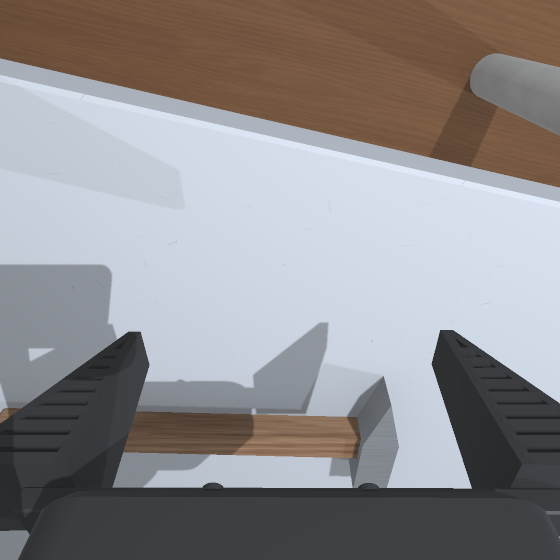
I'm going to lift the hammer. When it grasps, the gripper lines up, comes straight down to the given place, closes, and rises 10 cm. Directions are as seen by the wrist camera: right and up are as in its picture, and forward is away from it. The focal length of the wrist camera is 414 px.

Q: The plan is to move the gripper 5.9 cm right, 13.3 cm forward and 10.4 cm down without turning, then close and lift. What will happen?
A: It's held firmly, and lifts cleanly.

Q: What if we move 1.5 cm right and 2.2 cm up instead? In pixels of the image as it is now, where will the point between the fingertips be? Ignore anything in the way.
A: [330, 287]

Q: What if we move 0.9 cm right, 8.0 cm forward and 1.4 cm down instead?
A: [302, 350]
